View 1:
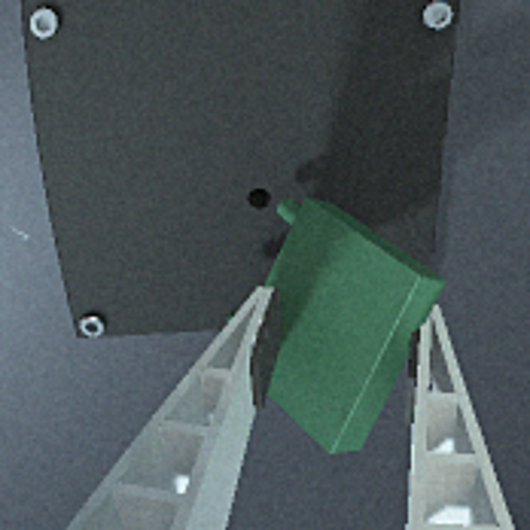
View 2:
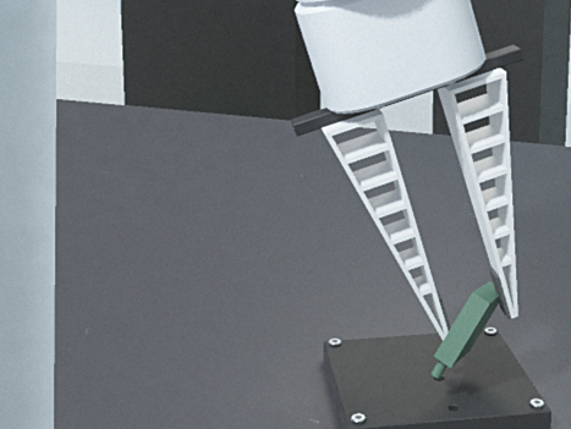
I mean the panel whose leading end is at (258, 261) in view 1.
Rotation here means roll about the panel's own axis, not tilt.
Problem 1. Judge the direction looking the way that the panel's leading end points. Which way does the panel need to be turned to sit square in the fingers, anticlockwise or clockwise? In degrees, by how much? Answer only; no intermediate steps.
Anticlockwise, 32°
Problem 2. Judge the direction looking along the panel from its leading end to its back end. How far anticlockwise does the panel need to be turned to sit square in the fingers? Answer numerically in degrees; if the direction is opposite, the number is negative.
-32
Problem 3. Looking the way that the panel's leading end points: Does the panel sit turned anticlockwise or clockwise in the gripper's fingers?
Clockwise
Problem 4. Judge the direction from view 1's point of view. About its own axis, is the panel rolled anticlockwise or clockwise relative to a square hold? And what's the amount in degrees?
Clockwise, 32°
